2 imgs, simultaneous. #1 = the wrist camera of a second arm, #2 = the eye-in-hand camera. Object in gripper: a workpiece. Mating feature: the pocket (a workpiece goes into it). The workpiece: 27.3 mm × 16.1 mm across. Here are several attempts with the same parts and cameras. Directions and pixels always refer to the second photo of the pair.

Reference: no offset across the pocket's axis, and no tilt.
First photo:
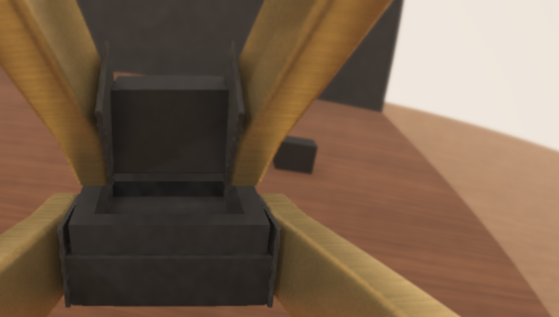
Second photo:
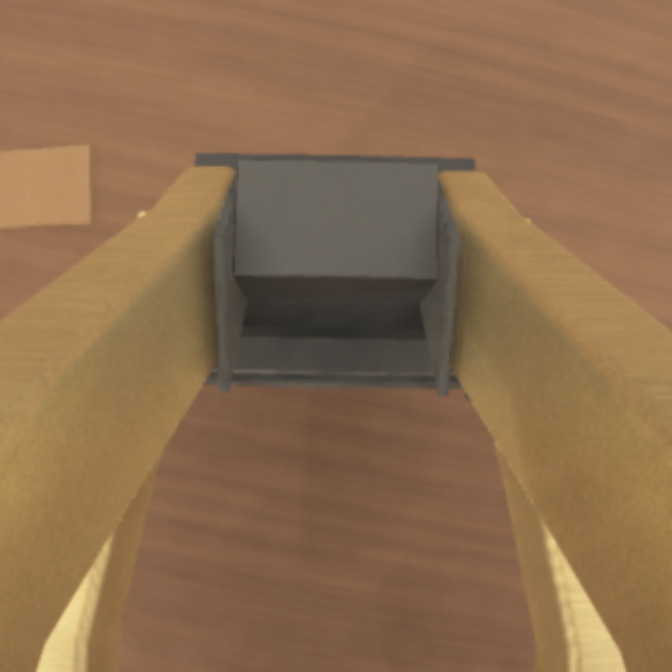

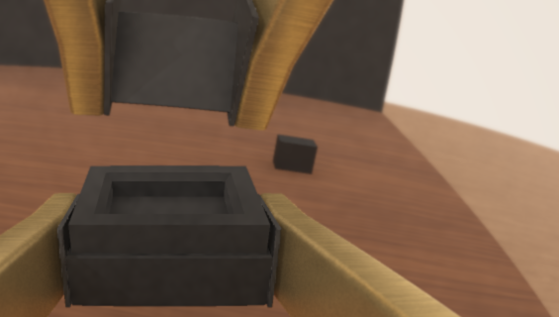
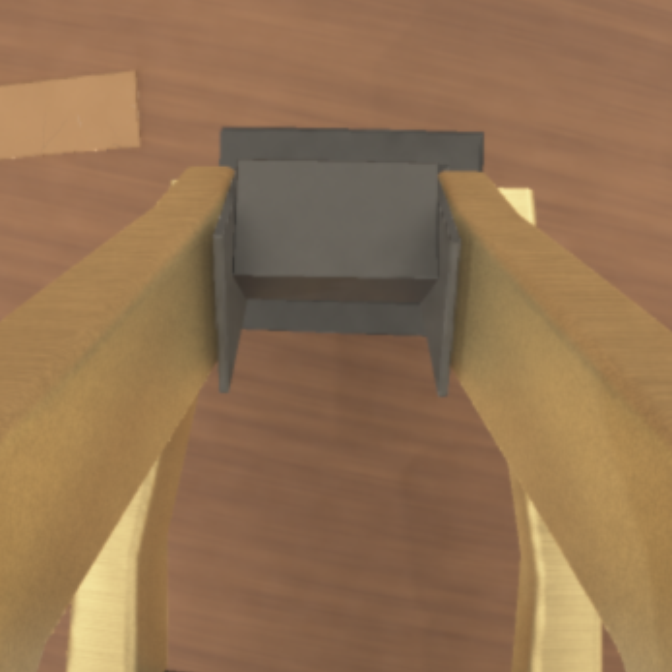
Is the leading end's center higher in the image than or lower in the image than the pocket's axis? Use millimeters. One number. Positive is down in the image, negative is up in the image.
2
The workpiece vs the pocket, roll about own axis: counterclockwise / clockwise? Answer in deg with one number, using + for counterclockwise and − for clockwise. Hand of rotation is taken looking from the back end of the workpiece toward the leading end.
1
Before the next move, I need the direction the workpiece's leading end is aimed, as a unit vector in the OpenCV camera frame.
[-0.01, 0.20, 0.98]

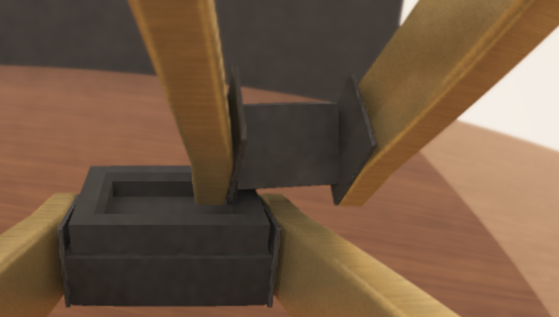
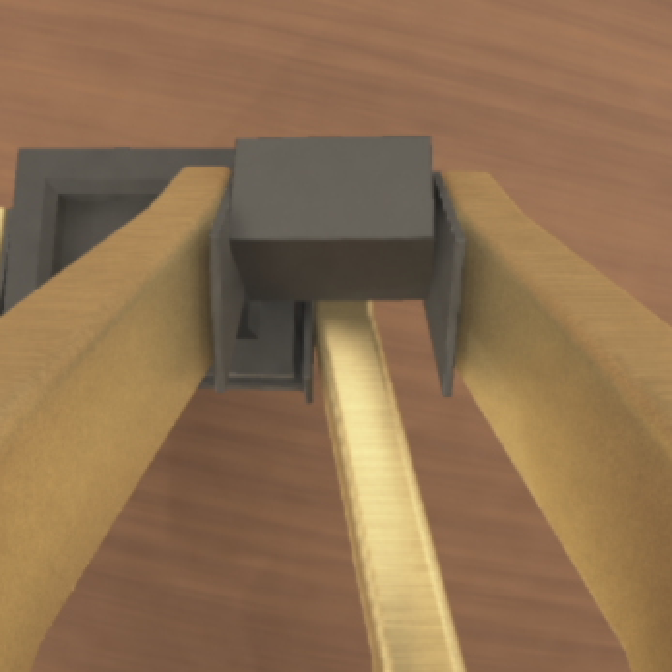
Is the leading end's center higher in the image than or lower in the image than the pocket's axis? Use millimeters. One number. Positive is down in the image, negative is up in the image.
0
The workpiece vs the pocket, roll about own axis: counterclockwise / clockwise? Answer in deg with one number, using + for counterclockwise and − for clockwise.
0
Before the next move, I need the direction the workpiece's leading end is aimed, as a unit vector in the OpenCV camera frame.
[0.06, 0.43, 0.90]

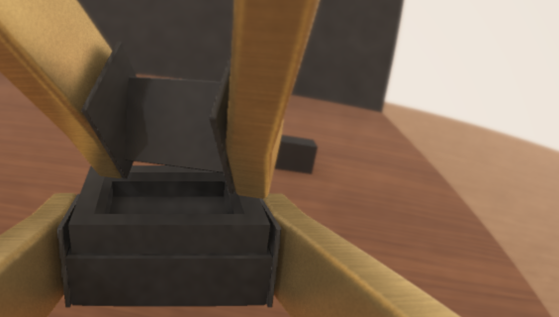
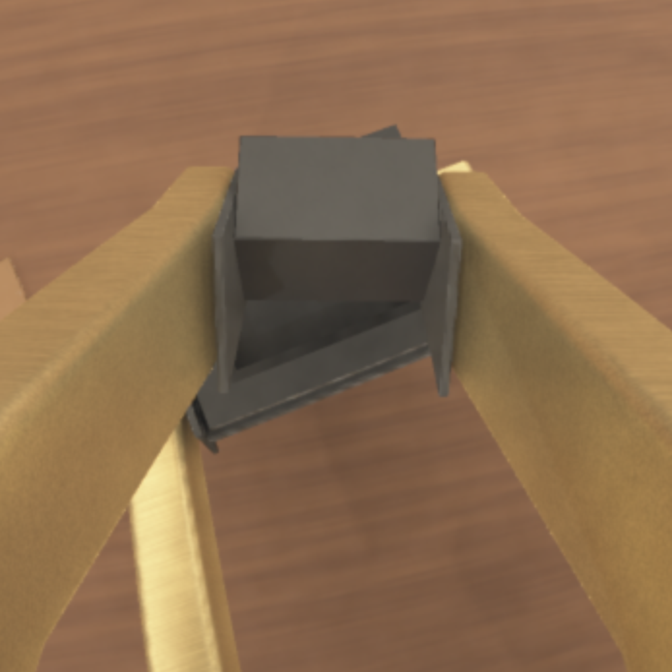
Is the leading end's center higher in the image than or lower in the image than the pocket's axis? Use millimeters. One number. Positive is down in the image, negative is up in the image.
-1
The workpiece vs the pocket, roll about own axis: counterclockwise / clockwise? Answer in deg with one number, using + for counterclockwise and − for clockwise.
-23
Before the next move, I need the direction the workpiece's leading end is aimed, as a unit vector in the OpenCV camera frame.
[-0.03, 0.43, 0.90]
